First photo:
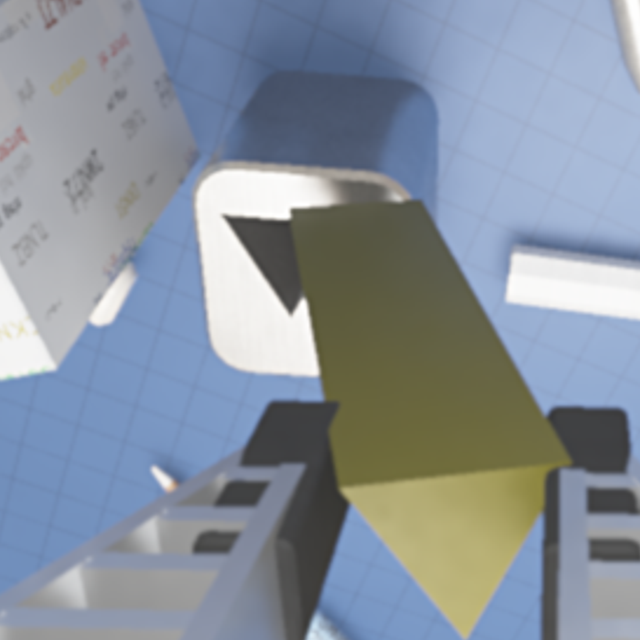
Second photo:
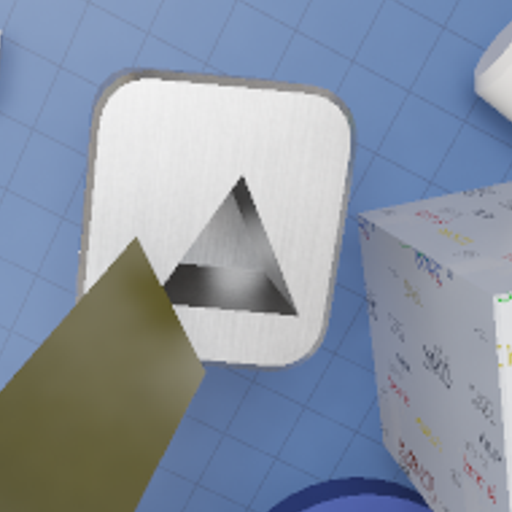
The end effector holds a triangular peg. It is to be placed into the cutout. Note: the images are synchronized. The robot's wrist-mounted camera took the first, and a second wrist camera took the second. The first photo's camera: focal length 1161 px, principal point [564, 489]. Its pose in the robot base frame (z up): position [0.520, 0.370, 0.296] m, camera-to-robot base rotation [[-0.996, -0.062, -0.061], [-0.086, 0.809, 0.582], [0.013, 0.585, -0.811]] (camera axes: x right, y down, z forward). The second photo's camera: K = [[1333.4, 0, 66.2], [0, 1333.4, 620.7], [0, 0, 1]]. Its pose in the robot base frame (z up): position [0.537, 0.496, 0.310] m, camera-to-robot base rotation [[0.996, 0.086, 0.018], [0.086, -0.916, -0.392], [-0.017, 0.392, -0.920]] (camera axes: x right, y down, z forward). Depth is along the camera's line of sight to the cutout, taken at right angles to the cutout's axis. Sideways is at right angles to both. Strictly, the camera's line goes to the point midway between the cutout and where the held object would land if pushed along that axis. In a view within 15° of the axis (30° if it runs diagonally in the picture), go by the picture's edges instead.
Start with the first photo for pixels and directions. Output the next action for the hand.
Swing the triangular peg's back end 9.5 deg to the left and 12.1 deg away from the viewer, pivoting on its leading end. Twist it 3.7 deg clockwise, as seen from its back end. Shift the triangular peg 11 mm to the left and 13 mm away from the viewer. Then push it straight in.
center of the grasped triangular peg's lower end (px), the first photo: [358, 240]
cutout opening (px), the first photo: [287, 253]
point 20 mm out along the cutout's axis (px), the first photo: [266, 300]
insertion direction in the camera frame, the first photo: [-0.01, -0.58, 0.81]
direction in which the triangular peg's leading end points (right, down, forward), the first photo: [-0.25, -0.47, 0.85]
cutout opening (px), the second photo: [230, 265]
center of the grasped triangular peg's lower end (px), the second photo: [133, 323]
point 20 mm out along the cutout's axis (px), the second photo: [243, 285]
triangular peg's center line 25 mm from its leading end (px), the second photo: [95, 376]
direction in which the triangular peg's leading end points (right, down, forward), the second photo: [0.25, -0.48, 0.84]
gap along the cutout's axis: 11 mm
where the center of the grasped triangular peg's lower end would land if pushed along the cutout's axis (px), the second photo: [131, 310]
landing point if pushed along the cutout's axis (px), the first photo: [366, 216]
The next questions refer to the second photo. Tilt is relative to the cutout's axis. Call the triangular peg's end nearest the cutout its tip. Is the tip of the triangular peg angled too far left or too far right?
Too far right
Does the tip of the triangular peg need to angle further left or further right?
Further left
